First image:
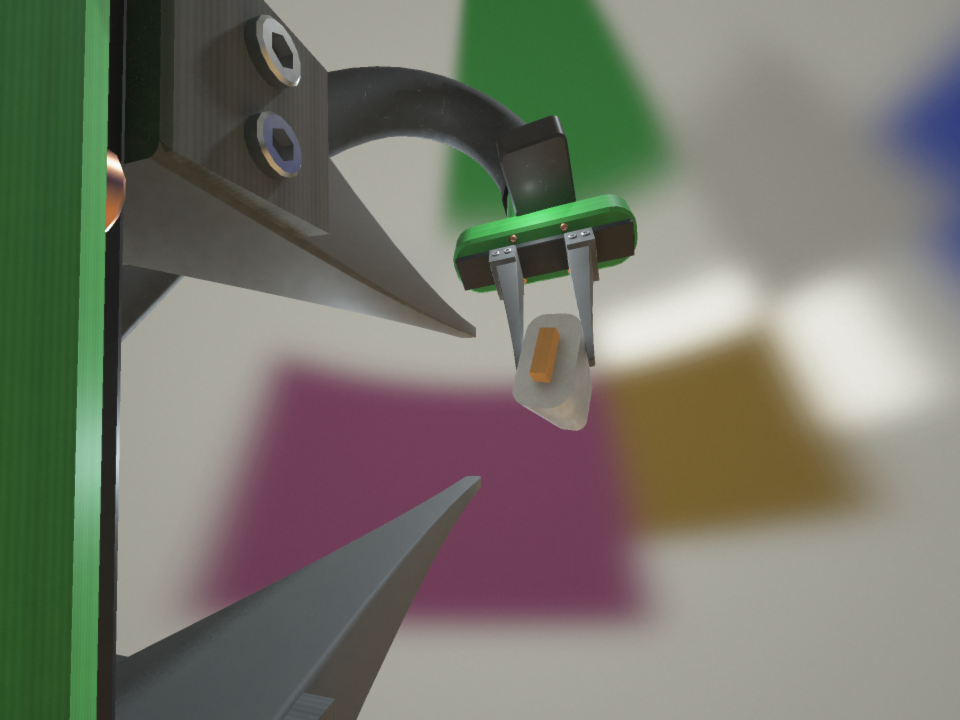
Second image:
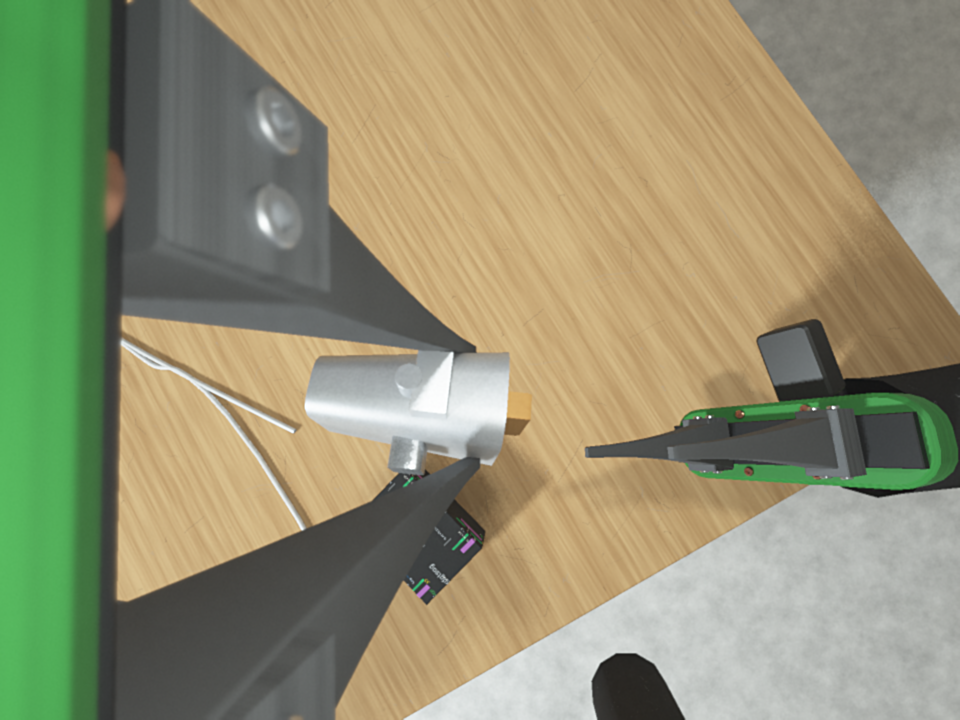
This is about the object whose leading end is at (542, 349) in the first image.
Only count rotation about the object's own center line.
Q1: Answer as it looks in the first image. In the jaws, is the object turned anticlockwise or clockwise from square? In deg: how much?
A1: Clockwise, 18 deg
